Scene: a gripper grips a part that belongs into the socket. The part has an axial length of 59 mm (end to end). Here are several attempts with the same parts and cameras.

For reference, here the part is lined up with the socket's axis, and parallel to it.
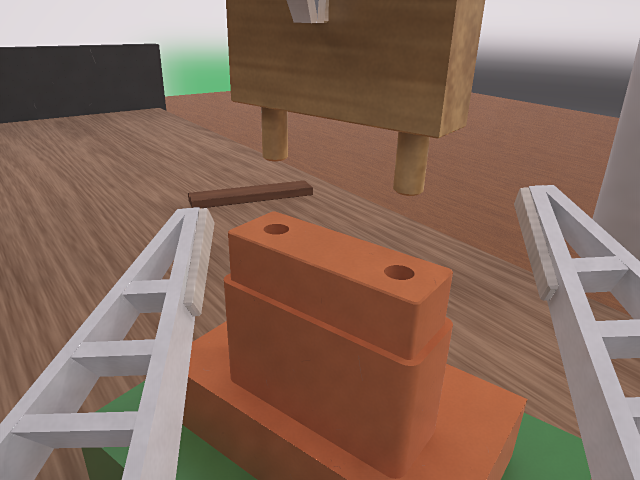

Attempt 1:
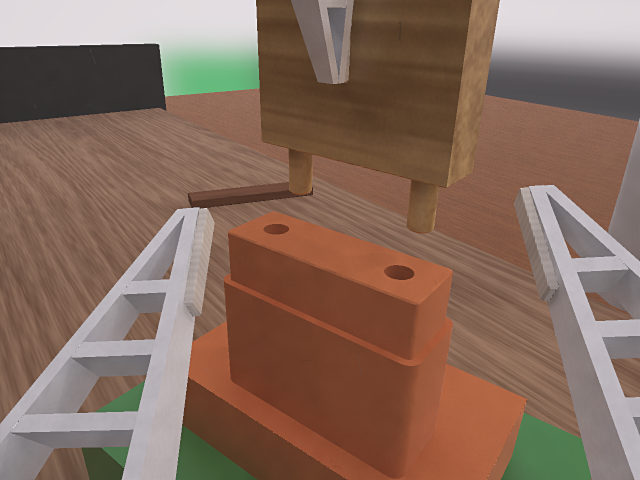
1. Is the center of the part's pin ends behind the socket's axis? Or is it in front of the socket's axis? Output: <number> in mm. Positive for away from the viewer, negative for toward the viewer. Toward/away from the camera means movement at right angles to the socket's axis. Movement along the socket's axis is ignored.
9
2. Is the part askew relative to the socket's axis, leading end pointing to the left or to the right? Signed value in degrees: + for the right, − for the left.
1

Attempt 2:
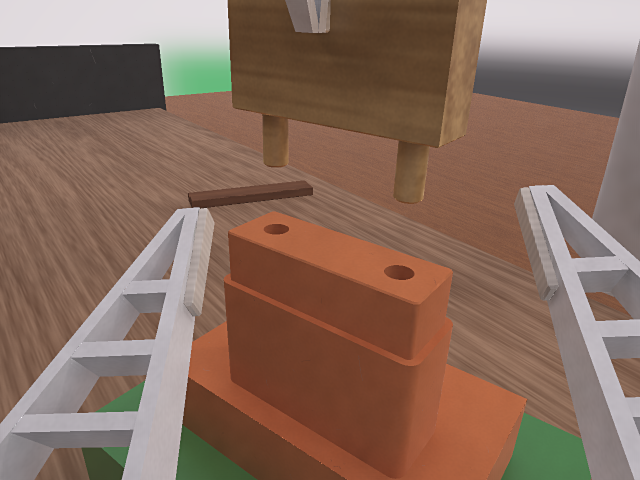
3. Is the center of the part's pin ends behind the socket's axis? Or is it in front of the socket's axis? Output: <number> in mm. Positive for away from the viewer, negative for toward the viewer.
0
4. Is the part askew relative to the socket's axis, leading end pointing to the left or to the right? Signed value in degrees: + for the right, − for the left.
0

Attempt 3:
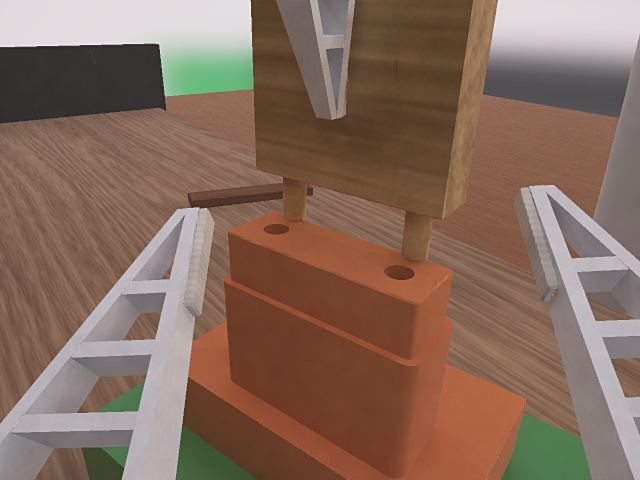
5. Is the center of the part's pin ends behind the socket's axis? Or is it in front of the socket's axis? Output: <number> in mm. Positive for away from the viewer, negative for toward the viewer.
7
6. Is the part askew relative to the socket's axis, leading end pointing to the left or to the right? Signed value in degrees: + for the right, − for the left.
0
